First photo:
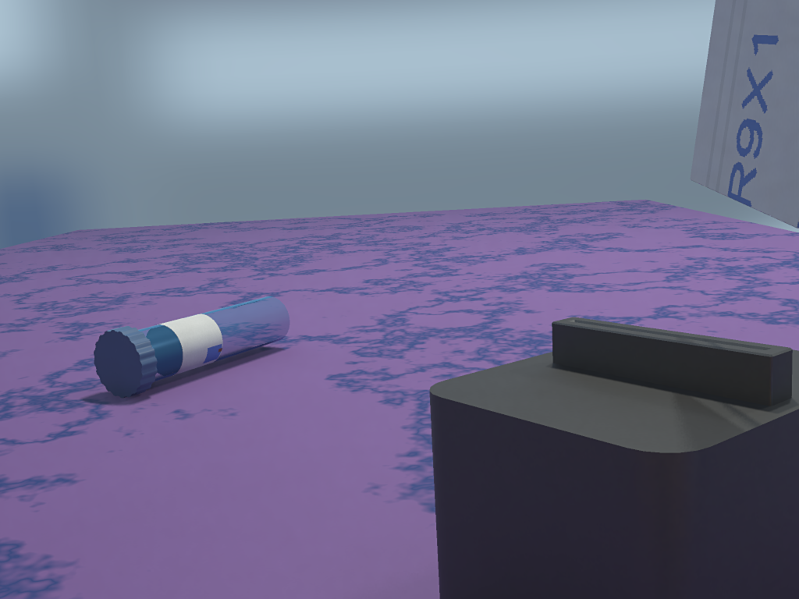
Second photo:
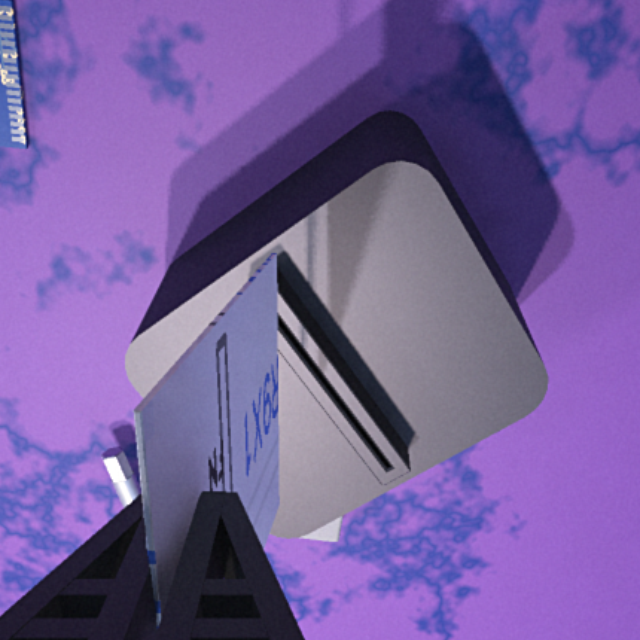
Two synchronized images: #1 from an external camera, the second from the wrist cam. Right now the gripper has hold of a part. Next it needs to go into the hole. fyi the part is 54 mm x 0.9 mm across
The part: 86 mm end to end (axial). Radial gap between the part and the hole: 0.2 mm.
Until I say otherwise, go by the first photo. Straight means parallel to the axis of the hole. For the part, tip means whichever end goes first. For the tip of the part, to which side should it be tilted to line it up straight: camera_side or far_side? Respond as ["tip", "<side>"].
["tip", "camera_side"]
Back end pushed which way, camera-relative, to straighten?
Away from the camera.
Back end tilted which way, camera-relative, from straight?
Toward the camera.
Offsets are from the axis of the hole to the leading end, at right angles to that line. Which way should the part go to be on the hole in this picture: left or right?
left
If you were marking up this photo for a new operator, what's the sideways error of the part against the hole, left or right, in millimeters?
Right, 17 mm
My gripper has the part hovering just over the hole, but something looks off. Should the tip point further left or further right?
Further right.
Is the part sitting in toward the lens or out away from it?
in
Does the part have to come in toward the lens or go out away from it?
out
